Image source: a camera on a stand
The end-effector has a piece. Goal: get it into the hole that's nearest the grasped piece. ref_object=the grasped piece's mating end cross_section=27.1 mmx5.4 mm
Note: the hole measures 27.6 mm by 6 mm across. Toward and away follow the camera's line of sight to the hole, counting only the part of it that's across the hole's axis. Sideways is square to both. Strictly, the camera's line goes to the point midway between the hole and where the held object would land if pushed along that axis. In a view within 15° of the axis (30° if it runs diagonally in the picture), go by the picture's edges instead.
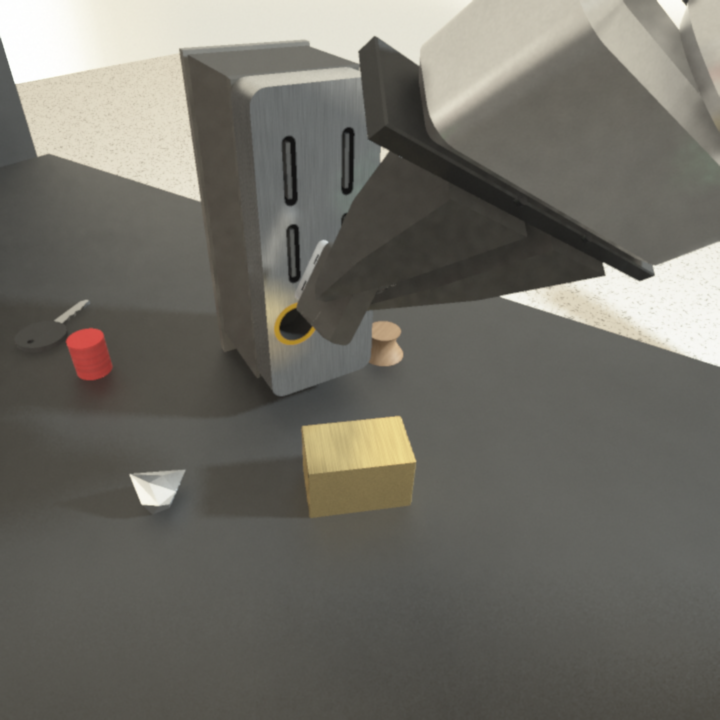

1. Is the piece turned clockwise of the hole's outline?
Yes.

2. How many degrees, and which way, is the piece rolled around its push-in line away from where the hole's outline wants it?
29° clockwise.

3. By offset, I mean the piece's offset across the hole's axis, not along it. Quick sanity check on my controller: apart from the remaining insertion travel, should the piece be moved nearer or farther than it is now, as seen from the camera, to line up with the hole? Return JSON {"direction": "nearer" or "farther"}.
{"direction": "nearer"}

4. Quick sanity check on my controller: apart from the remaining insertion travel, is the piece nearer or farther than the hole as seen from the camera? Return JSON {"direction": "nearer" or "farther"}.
{"direction": "farther"}
